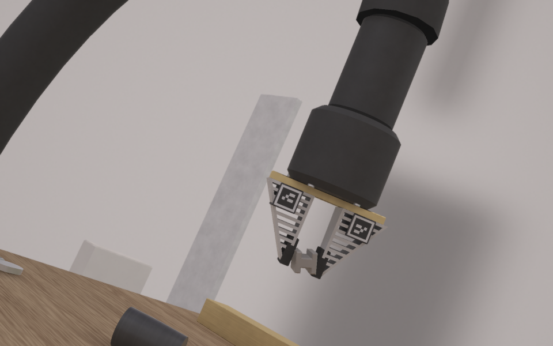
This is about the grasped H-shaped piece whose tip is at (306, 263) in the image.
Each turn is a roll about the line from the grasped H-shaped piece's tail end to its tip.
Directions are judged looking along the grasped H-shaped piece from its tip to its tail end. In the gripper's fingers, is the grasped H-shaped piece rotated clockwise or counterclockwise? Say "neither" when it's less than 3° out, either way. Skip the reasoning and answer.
counterclockwise
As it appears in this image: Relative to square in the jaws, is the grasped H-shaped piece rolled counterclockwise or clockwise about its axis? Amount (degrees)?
counterclockwise, 18°
